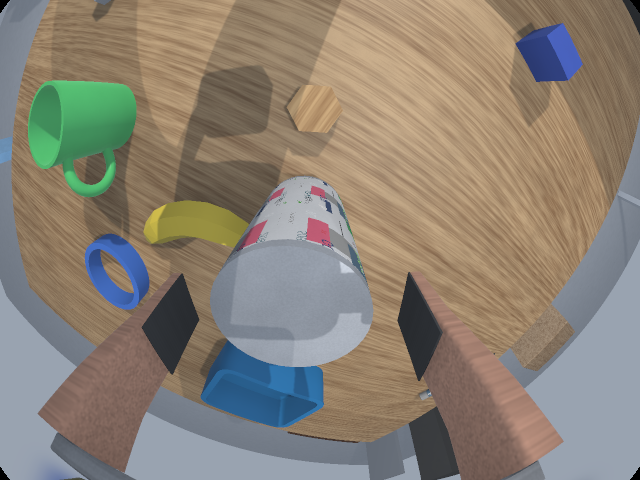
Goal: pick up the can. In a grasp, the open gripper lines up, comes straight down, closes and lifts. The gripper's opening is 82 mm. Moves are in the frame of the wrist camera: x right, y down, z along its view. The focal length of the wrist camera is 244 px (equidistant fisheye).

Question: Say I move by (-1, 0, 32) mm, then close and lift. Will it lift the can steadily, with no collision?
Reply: Yes.
